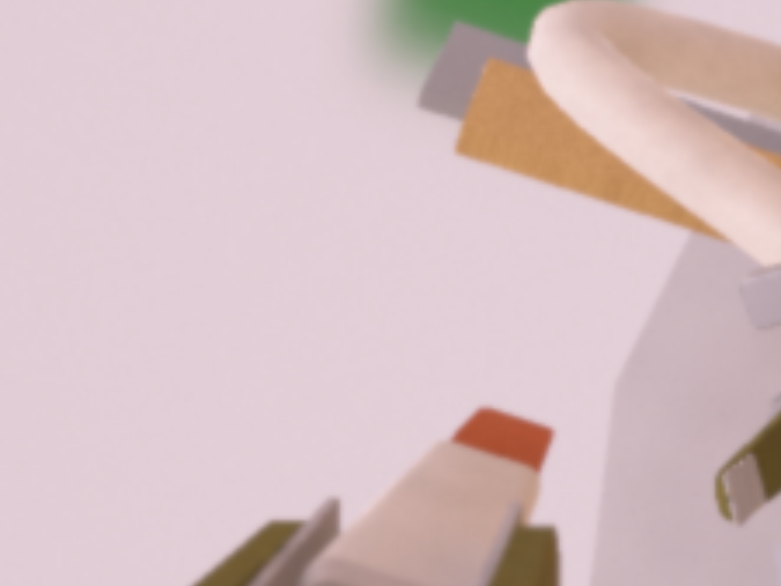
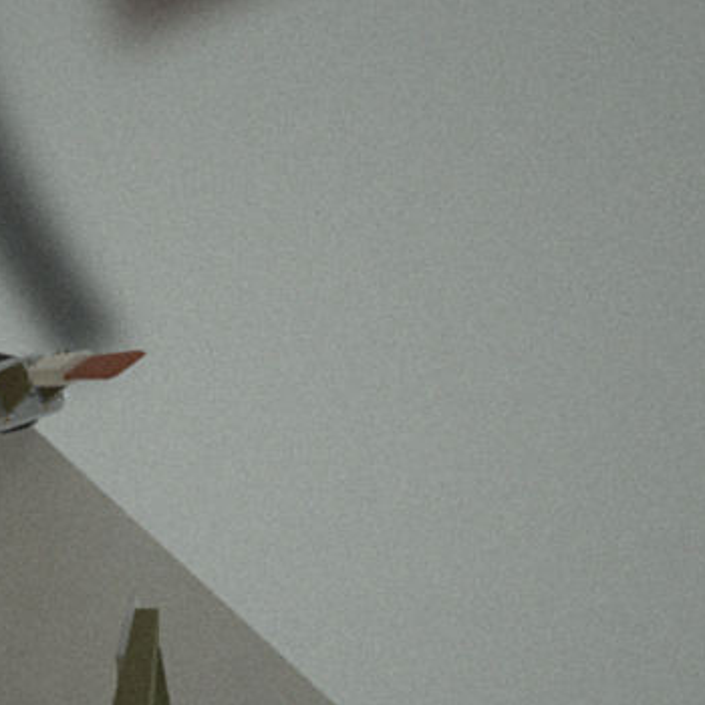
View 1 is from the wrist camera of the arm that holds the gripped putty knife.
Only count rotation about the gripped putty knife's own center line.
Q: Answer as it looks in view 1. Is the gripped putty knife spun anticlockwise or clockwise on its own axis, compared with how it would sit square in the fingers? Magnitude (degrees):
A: Clockwise, 17.8 degrees
